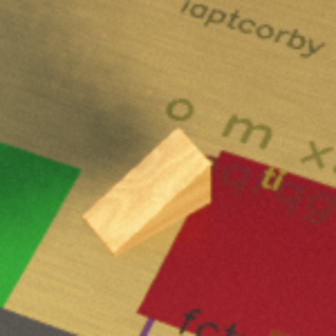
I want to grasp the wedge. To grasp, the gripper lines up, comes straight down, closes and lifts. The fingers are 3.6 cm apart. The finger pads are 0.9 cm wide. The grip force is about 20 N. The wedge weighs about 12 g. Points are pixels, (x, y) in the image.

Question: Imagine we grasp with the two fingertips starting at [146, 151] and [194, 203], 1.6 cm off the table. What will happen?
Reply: It's held firmly, and lifts cleanly.
